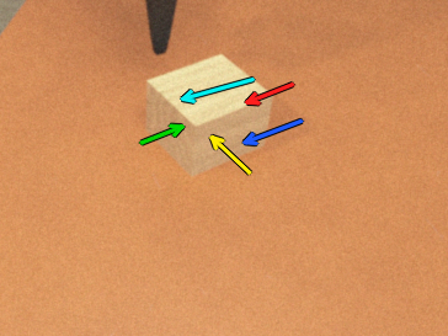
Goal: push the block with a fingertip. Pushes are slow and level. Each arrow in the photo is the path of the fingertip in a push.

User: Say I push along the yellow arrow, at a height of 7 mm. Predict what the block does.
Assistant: It slides along with almost no turn.
